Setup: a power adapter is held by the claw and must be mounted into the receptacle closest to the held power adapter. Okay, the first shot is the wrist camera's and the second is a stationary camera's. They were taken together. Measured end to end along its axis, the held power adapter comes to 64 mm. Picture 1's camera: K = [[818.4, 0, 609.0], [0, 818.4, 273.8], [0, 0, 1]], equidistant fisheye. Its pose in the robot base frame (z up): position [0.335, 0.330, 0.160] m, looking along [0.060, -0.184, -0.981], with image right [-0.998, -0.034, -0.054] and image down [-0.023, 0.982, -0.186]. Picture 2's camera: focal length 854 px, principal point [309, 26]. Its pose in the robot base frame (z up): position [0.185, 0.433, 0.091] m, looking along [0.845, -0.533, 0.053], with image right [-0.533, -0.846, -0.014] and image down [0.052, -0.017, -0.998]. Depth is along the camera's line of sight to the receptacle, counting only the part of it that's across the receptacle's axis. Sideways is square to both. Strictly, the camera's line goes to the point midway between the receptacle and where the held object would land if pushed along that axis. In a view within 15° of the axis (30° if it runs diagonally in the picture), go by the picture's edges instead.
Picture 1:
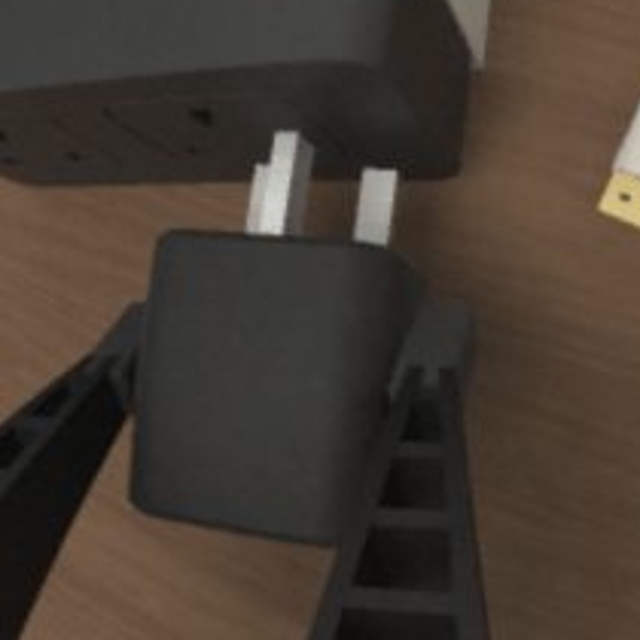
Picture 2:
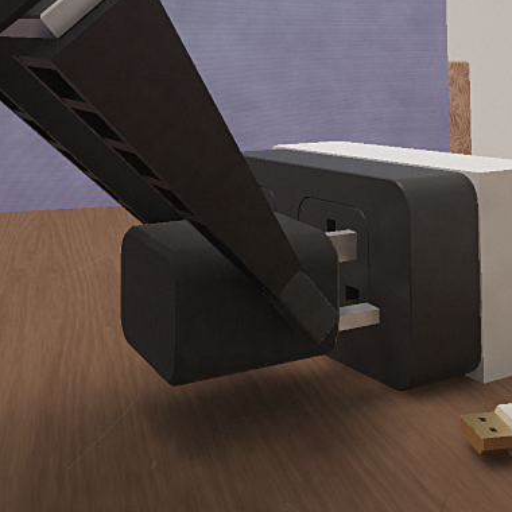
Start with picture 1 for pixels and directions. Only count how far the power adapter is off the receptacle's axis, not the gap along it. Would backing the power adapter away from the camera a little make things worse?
No
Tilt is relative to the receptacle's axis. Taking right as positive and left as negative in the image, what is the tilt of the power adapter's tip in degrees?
1.7°
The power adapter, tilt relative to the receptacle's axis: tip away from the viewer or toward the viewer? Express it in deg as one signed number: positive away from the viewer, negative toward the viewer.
-1.2
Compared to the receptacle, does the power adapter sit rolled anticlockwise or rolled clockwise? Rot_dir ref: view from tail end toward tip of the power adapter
clockwise
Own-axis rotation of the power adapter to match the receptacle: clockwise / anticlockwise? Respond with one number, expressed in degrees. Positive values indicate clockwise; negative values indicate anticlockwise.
-3.1
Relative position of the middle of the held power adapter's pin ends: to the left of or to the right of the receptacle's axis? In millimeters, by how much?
15.8 mm right
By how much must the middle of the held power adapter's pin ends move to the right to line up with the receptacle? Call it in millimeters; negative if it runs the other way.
-15.8
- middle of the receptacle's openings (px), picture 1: [227, 133]
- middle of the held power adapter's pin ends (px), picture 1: [311, 152]
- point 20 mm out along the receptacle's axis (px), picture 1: [212, 238]
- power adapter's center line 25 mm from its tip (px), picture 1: [290, 292]
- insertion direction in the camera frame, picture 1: [0.03, -0.98, 0.18]
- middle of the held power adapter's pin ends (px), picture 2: [353, 269]
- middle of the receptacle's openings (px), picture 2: [331, 257]
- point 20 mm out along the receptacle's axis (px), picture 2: [277, 265]
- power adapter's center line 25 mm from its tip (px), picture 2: [279, 281]
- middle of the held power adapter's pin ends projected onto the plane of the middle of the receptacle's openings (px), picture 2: [365, 267]
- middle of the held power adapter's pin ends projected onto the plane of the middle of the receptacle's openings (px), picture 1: [314, 129]
